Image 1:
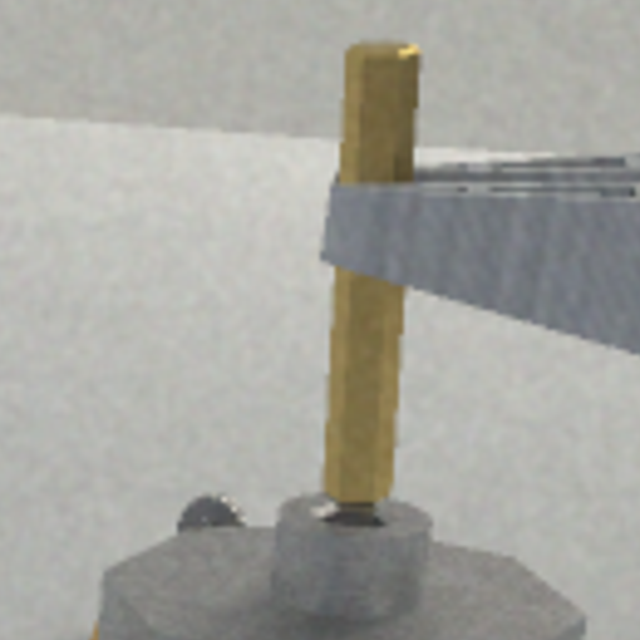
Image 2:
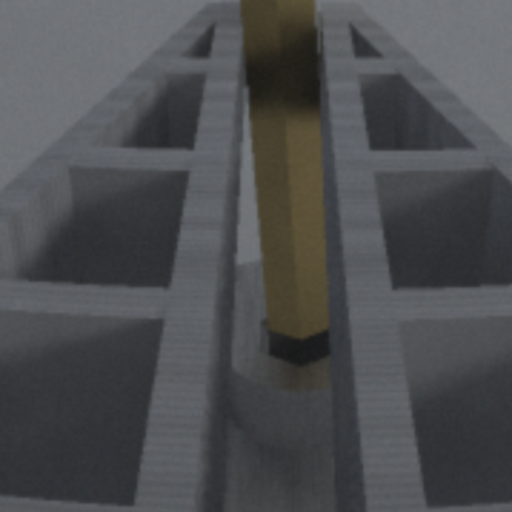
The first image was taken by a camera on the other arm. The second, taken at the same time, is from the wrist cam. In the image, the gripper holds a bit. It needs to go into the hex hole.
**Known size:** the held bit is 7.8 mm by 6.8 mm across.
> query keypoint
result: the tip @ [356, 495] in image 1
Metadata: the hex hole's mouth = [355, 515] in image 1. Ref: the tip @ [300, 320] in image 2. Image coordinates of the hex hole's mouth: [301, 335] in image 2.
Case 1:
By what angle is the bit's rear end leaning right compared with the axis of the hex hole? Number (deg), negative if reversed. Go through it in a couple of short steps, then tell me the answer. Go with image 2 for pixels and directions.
Tip at [300, 320]
30 mm back along its center line: [282, 70]
If it were straight, that would be at [295, 77]
The difference has a component of 12.1 px left
At about 10.74 px/mm, that's 12.1 / 10.74 = 1.1 mm
Its rear end leans asin(1.1 / 30) = 2° that way, so its tip points right
Answer: -2

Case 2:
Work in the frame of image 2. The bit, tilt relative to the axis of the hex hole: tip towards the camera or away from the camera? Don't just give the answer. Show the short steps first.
Tip at [300, 320]
30 mm back along its center line: [282, 70]
If it were straight, that would be at [295, 77]
The difference has a component of 7.6 px away from the camera
At about 4.95 px/mm, that's 7.6 / 4.95 = 1.5 mm
Its rear end leans asin(1.5 / 30) = 3° that way, so its tip points towards the camera
Answer: Towards

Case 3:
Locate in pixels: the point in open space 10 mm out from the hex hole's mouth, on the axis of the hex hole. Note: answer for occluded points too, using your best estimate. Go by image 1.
[364, 428]

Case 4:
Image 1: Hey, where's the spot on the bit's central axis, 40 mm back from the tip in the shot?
[378, 134]

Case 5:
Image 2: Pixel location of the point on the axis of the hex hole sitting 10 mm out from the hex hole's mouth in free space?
[299, 265]

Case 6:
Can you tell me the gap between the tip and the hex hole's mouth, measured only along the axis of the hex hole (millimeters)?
2.2 mm

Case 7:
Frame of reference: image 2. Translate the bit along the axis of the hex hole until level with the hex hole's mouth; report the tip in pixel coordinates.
[301, 335]

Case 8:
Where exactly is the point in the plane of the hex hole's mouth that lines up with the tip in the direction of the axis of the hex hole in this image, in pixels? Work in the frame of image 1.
[354, 515]
